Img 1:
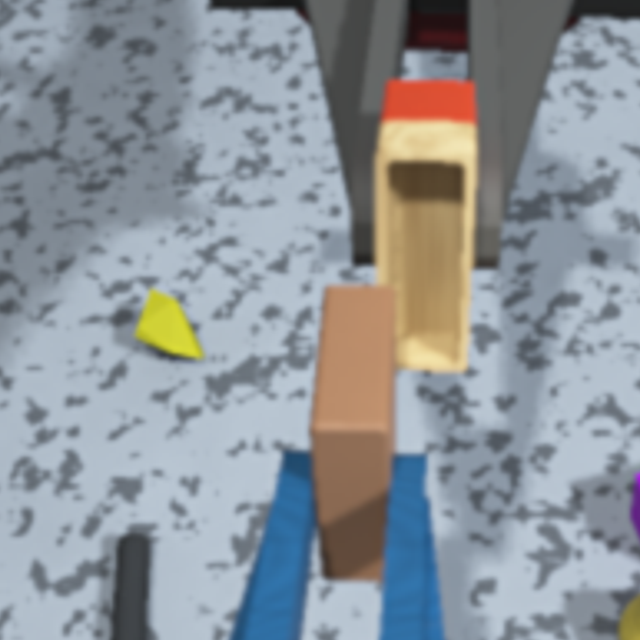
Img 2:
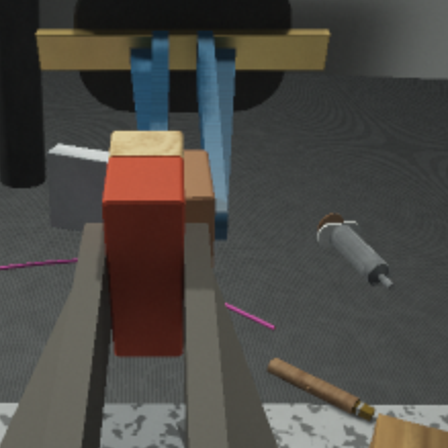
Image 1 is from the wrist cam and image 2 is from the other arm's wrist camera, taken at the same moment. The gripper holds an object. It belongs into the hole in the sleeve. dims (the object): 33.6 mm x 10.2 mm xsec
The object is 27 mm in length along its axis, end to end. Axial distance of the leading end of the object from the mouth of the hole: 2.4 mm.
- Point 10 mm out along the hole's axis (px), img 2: (150, 185)

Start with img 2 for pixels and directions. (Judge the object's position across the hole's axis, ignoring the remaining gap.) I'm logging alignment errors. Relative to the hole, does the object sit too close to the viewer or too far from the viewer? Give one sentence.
It sits too far from the viewer.

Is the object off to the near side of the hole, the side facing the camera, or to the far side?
far
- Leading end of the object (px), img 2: (191, 265)
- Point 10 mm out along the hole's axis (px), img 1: (422, 307)
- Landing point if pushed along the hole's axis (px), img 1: (363, 357)
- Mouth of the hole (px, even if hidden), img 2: (149, 211)
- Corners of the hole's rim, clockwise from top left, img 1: (385, 159), (466, 161), (459, 364), (386, 362)
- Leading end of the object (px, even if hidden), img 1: (362, 367)

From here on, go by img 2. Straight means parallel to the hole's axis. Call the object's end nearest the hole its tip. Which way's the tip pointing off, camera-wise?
Toward the camera.

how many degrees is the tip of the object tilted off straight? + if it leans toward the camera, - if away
+8°
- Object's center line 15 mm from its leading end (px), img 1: (356, 443)
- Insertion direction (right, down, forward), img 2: [0.00, 0.65, -0.76]
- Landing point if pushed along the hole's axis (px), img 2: (191, 272)

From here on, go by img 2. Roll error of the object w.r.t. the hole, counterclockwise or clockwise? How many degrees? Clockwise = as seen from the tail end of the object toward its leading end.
0 degrees

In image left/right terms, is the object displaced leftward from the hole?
No

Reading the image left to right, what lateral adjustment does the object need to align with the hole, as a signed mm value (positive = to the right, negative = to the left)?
-9.0 mm
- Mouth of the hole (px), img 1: (424, 267)
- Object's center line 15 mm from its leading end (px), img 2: (188, 233)

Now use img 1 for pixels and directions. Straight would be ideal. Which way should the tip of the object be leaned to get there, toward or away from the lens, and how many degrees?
Away from the lens, 8°

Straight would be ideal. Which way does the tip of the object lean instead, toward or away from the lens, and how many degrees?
Toward the lens, 8°
